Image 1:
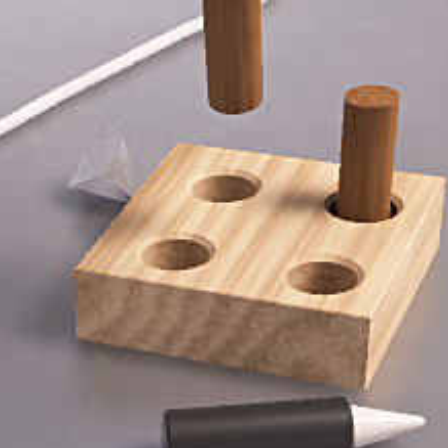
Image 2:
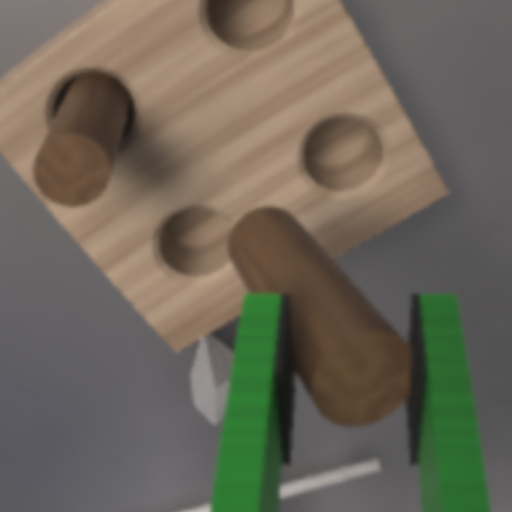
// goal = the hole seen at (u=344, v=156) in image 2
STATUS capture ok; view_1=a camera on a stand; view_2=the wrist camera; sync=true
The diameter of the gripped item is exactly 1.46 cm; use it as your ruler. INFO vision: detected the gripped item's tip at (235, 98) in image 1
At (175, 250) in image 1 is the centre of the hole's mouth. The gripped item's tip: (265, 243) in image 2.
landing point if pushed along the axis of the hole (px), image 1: (232, 224)
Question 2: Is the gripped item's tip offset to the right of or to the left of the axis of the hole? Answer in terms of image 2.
left
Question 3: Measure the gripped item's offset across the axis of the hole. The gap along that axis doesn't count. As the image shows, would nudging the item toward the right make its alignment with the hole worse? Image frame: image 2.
No
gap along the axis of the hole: 38 mm
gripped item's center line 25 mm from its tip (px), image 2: (306, 299)
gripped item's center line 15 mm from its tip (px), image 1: (233, 50)
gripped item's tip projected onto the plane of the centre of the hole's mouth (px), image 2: (252, 165)
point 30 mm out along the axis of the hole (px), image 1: (175, 151)
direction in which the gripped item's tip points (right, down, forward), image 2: [-0.35, -0.47, 0.81]
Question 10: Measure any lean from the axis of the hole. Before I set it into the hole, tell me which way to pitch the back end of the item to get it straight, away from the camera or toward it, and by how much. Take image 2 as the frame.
Away from the camera by 3.3°
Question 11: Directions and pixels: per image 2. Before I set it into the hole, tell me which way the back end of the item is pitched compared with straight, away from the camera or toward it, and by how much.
Toward the camera by 3.3°
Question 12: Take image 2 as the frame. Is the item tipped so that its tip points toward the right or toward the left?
Its tip points toward the left.
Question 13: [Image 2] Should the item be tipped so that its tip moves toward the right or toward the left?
Its tip should move toward the right.
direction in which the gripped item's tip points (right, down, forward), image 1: [0.17, 0.66, 0.73]
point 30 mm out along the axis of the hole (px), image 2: (370, 212)
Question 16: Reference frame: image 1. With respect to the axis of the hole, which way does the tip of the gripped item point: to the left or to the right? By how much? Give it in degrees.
3.5° right
